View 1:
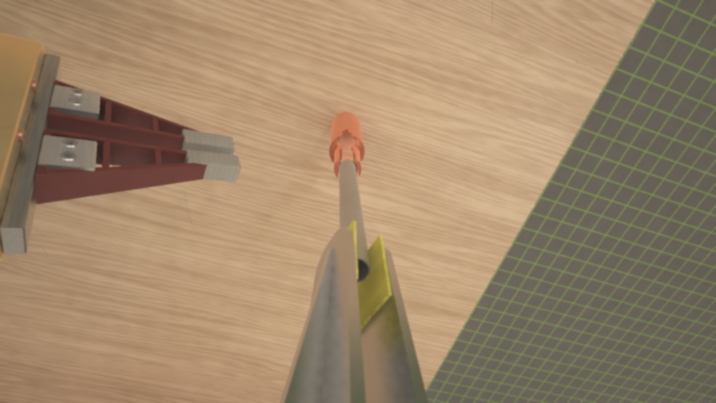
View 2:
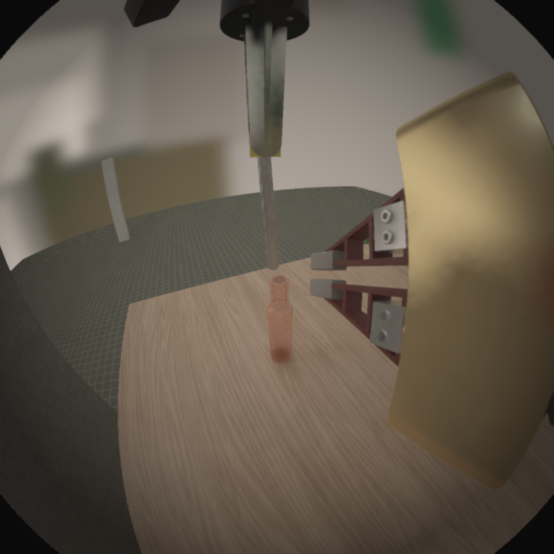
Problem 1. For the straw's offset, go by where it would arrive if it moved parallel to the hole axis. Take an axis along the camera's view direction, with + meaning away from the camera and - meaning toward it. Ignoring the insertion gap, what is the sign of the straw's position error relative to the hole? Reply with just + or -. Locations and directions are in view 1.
-
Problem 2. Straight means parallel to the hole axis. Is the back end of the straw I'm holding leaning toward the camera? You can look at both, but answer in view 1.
Yes.
